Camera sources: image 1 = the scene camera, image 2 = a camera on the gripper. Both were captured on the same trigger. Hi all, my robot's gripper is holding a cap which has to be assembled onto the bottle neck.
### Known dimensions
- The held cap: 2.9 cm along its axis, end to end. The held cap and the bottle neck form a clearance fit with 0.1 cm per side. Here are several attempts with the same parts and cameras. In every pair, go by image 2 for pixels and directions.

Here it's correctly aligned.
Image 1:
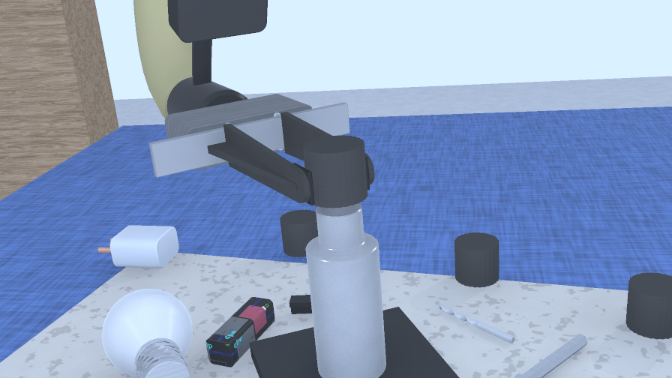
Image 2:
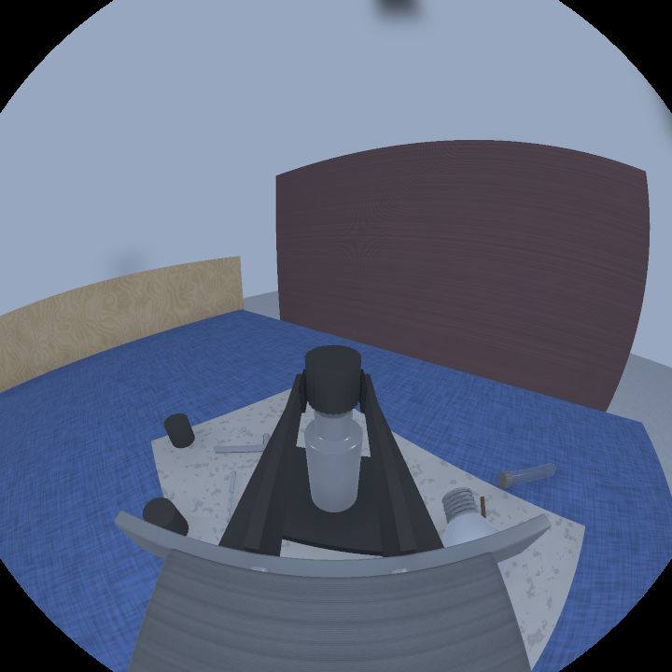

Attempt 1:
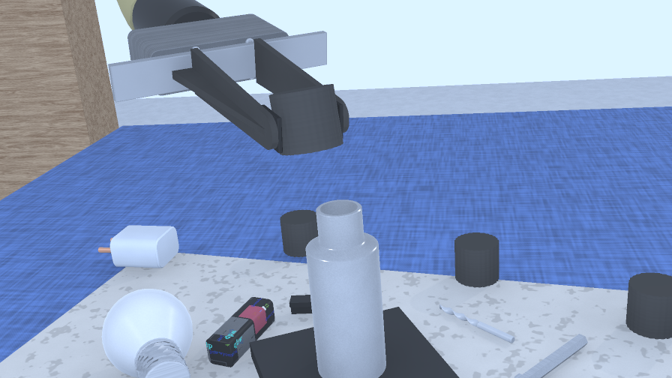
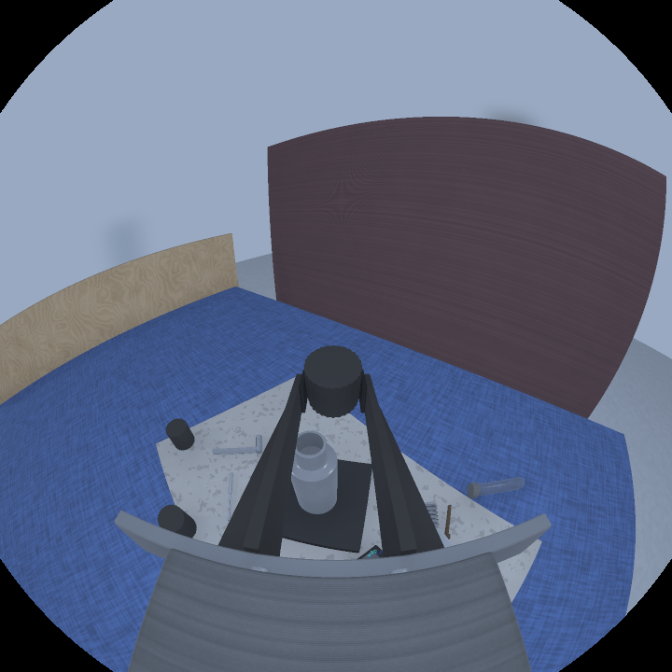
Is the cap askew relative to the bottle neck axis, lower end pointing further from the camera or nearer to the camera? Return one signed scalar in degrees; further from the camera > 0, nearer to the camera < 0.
10.5
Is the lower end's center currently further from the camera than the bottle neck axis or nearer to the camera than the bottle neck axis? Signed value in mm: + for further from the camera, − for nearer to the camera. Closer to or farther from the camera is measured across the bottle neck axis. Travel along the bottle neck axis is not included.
7.6
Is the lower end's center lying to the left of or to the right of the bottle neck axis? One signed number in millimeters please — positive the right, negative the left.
17.7
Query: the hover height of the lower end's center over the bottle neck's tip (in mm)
38.3

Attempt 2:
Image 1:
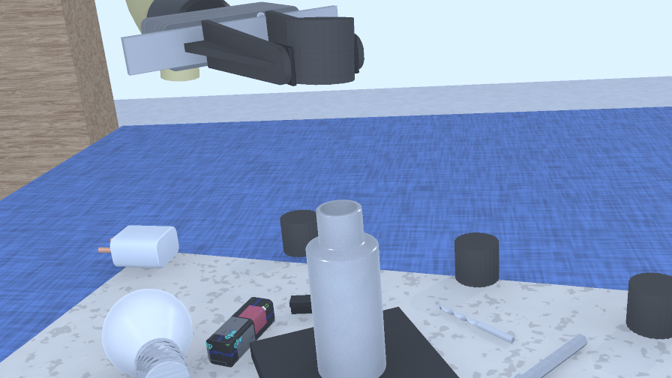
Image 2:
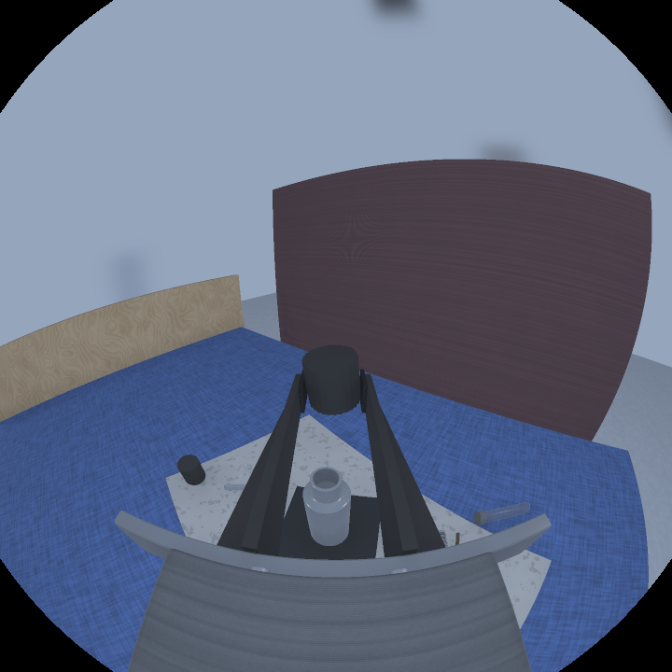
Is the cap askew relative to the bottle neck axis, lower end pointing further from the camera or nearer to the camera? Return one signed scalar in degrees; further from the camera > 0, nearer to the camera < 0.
1.5
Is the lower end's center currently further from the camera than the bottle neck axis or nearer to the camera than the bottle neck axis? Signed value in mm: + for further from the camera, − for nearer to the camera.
8.0
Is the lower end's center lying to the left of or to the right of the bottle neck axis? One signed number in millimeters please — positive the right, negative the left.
8.1
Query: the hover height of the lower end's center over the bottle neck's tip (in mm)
70.0

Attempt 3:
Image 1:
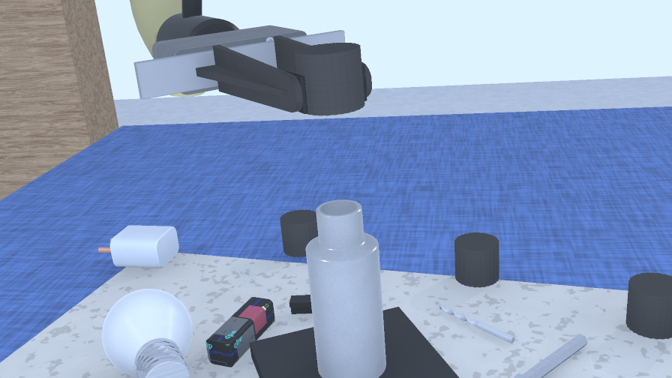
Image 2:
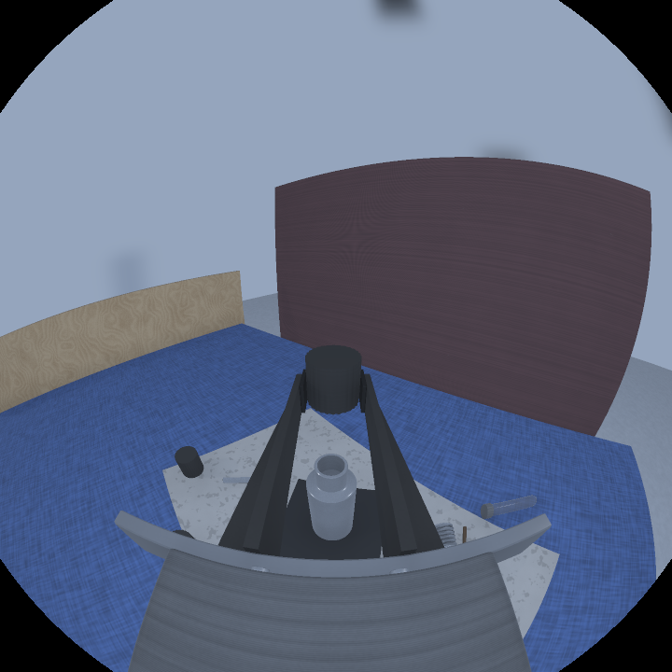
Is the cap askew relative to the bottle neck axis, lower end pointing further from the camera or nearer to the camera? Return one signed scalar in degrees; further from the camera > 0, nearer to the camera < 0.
0.0
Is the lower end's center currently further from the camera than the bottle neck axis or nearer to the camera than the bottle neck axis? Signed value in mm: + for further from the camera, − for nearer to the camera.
6.2
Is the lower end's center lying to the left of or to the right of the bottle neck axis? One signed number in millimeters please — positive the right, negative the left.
1.9
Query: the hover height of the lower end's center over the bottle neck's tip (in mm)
55.4

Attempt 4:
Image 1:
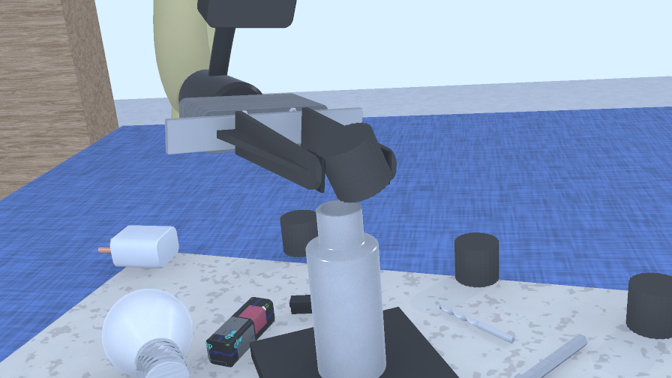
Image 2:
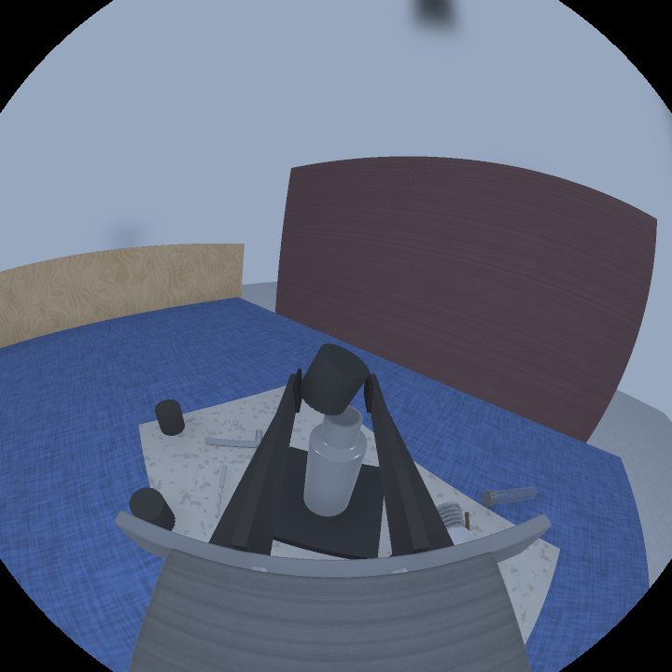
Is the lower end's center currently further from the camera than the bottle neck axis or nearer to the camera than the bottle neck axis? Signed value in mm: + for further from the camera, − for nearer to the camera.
1.4
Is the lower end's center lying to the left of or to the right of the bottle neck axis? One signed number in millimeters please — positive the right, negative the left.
-14.8
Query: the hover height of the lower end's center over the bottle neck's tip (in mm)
10.1

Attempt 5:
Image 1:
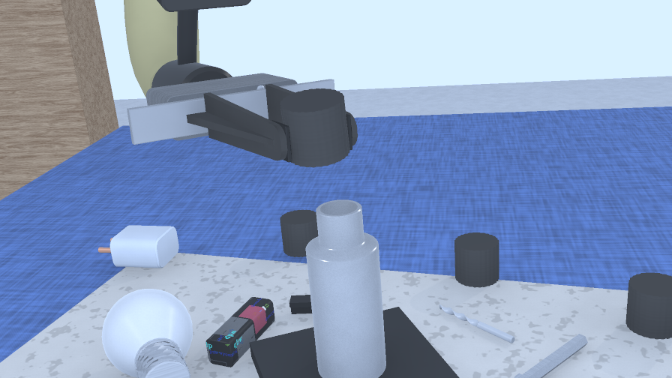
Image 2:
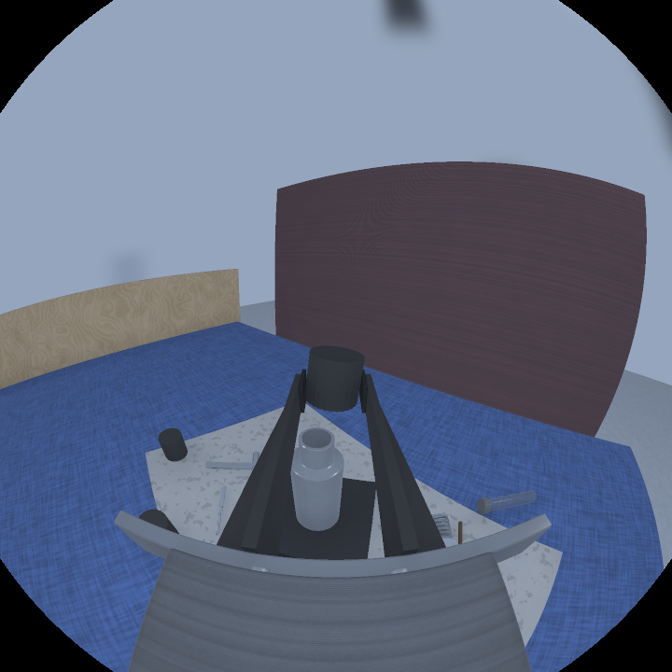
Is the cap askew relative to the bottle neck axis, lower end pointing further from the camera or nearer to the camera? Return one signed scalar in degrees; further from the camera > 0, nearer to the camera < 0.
-5.9
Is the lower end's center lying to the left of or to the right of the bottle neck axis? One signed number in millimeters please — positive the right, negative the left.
8.7
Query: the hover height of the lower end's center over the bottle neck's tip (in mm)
31.9
